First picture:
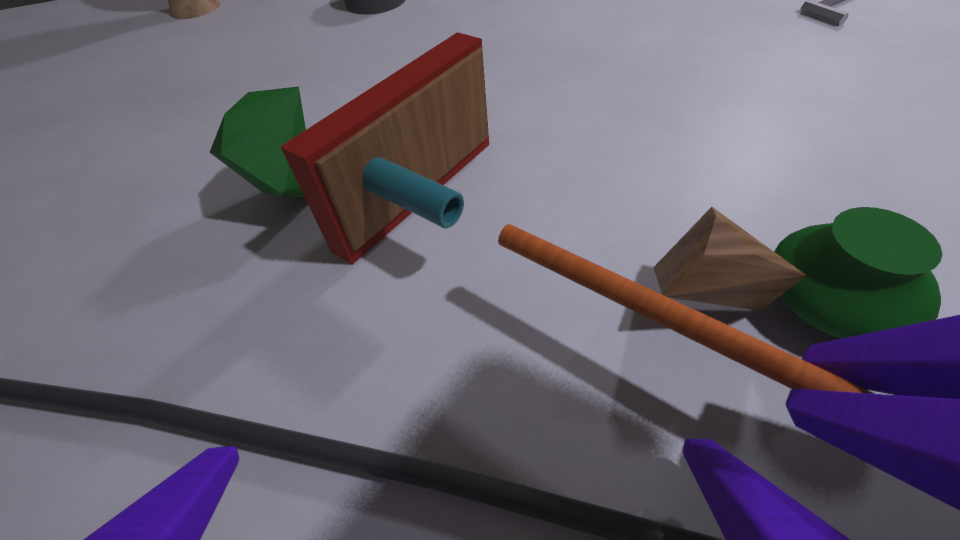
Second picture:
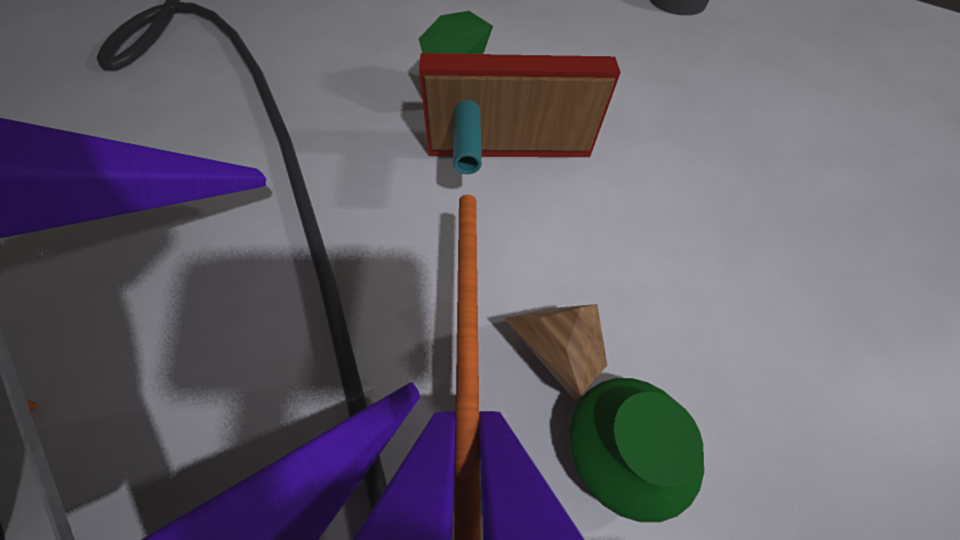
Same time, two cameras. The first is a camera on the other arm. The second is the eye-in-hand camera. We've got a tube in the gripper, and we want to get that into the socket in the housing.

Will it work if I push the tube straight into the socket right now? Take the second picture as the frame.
Yes. It's lined up and straight, so push it straight in.
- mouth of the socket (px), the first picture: (452, 211)
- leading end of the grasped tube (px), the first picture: (504, 234)
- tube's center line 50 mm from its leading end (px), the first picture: (678, 317)
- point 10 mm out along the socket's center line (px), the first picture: (479, 223)
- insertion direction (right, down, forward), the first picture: [-0.80, -0.42, 0.43]
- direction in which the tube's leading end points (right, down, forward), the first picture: [-0.80, -0.42, 0.43]
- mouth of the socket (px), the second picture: (467, 164)
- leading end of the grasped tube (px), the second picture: (467, 200)
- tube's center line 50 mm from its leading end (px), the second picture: (467, 323)
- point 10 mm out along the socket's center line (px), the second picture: (467, 183)
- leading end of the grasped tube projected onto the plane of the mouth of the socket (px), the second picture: (467, 163)
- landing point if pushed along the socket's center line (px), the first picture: (452, 209)
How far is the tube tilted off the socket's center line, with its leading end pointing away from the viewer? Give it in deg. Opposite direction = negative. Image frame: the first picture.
0.1
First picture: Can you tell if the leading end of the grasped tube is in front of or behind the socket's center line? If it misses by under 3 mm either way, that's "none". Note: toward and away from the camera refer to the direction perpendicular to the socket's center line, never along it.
none
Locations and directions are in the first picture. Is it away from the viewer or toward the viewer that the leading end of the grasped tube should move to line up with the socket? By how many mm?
away, 0.4 mm
